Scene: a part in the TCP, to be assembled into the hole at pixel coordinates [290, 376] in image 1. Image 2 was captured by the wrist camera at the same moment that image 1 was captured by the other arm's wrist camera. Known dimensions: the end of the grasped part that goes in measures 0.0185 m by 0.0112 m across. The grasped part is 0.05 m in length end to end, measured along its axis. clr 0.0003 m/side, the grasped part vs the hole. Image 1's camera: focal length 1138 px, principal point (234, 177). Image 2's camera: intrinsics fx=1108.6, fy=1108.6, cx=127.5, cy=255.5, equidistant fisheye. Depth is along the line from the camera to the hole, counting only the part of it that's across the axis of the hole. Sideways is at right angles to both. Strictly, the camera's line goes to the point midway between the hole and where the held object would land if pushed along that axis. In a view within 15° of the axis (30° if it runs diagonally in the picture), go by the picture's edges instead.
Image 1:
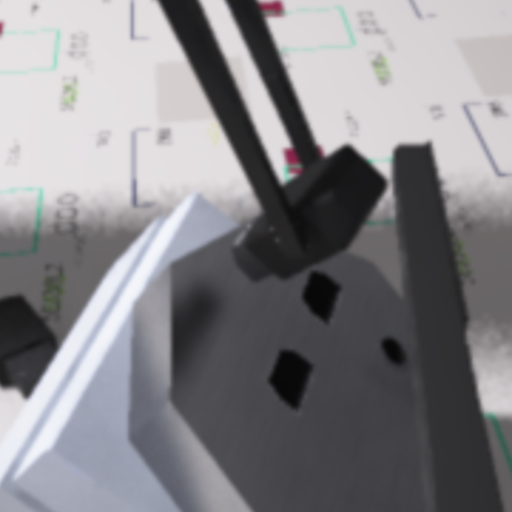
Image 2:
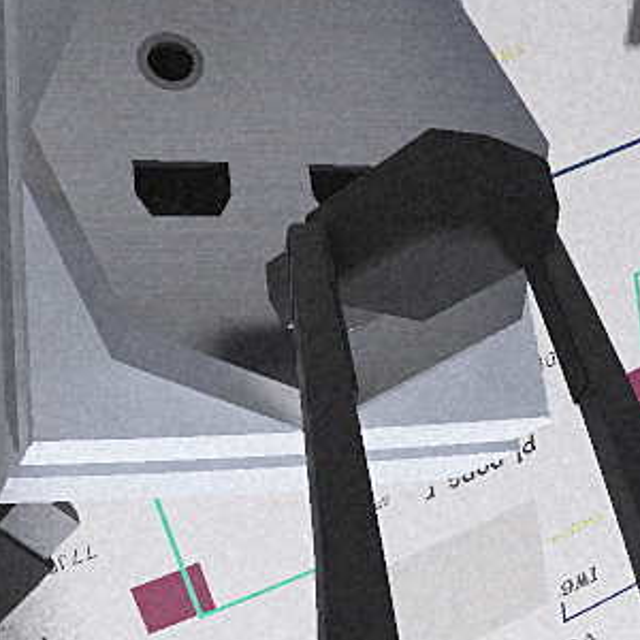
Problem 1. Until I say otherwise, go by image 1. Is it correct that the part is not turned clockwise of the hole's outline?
No
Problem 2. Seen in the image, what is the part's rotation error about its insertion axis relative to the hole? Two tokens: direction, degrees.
clockwise 3
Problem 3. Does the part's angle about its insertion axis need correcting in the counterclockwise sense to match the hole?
Yes.
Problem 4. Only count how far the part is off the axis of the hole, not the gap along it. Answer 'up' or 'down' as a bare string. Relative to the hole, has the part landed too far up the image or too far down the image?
up
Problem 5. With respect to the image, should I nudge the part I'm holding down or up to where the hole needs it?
down
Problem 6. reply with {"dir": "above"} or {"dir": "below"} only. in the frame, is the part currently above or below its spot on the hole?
{"dir": "above"}
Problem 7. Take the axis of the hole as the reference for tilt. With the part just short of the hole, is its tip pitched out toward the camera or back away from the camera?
Back away from the camera
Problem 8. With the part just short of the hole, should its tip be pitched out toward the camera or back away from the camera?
Out toward the camera
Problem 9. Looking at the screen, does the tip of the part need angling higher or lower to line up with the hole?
Lower
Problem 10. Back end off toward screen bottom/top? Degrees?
Toward screen bottom, 9°
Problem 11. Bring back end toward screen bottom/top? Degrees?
Toward screen top, 9°
